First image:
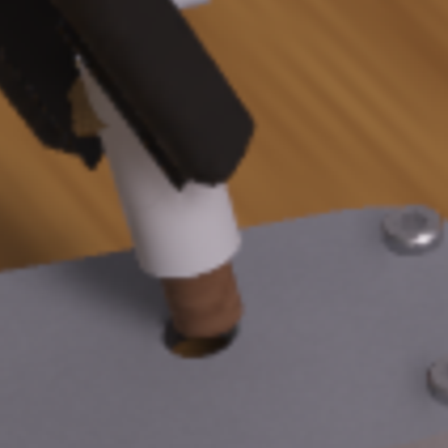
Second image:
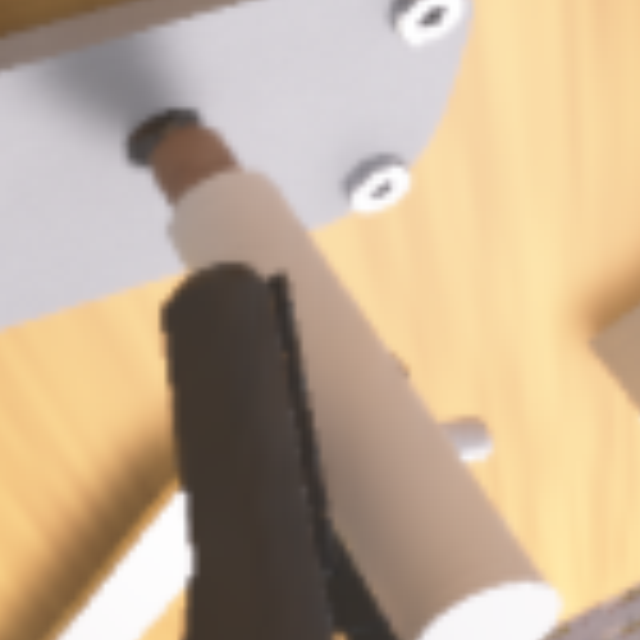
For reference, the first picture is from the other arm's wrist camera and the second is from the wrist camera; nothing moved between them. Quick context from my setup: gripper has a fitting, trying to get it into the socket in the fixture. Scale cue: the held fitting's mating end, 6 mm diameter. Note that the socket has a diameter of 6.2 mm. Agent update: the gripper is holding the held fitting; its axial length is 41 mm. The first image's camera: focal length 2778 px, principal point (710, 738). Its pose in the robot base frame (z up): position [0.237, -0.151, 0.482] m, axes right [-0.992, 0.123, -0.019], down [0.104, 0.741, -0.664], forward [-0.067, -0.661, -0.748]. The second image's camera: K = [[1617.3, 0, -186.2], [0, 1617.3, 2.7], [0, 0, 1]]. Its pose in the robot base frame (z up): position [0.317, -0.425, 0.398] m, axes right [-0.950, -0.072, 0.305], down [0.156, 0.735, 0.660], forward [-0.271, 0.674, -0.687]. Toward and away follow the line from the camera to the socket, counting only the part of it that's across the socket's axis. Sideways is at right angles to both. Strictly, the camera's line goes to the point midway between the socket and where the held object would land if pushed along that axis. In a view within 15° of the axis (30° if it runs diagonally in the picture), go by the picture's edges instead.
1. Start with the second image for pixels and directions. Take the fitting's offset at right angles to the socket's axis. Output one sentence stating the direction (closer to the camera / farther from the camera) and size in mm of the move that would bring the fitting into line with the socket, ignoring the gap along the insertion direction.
Move it 1 mm closer to the camera.
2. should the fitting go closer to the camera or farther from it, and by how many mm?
closer to the camera, 1 mm
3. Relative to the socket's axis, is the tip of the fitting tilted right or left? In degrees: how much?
right, 0.3°
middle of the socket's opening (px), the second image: (163, 139)
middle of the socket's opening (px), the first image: (198, 331)
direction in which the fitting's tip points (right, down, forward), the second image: [-0.22, -0.57, 0.79]
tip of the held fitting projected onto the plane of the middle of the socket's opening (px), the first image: (212, 333)
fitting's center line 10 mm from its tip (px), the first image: (179, 215)
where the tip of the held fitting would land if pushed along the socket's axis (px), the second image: (176, 140)
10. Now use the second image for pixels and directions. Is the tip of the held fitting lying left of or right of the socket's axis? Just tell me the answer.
right
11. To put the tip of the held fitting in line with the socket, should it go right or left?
left
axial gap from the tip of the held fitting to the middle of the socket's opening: 2 mm
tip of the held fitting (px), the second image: (185, 154)
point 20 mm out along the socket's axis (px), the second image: (300, 356)
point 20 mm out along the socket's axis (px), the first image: (159, 135)
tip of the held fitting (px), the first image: (209, 318)
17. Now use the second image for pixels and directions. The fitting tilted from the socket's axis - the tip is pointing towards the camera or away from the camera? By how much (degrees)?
away, 9.4°
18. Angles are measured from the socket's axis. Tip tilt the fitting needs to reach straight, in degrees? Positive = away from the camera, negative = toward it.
-9.4°
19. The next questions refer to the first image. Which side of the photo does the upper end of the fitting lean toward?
The left.
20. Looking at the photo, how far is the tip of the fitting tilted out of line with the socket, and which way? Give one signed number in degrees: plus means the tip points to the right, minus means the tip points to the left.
4.4°
